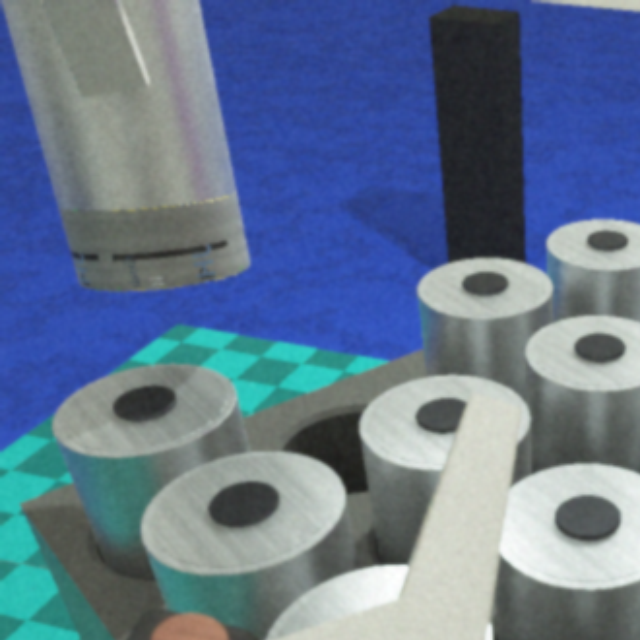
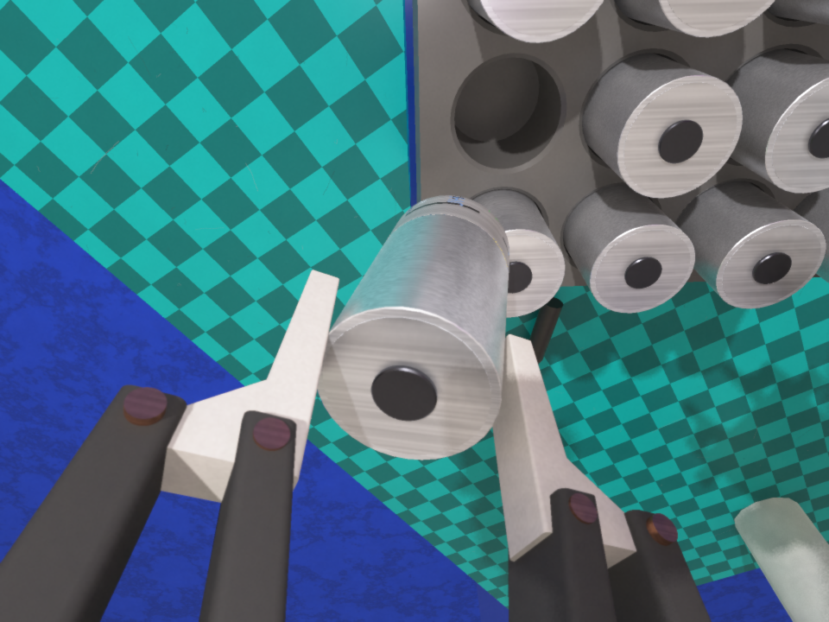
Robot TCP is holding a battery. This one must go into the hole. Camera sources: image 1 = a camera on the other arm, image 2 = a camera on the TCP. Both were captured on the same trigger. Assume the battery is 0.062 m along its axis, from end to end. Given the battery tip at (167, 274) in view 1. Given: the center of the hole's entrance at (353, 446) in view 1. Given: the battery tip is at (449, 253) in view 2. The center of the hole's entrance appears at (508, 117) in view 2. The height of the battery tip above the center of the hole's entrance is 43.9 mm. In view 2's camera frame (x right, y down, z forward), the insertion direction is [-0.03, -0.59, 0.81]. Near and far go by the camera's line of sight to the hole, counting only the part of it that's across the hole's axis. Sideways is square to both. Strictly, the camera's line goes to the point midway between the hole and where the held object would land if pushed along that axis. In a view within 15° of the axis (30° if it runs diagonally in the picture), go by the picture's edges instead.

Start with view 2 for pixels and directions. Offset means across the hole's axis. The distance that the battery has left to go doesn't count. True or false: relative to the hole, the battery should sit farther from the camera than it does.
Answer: False
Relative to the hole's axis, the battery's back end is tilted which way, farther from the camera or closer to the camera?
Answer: closer
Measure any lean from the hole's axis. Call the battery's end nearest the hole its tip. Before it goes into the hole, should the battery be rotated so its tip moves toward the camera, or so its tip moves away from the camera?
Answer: It should be rotated so its tip moves toward the camera.
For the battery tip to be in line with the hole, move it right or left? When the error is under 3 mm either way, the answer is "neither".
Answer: right
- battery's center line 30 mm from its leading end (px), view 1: (132, 122)
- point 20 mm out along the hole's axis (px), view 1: (341, 374)
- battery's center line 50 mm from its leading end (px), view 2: (416, 355)
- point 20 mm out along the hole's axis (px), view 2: (520, 136)
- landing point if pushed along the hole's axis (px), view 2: (438, 192)
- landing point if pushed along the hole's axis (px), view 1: (214, 444)
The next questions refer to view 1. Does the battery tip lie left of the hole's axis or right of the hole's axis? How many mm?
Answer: left, 30.5 mm
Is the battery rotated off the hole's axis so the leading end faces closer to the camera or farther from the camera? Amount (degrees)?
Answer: closer, 13.5 degrees
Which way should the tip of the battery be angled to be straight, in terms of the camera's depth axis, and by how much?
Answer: Away from the camera, 13.5°
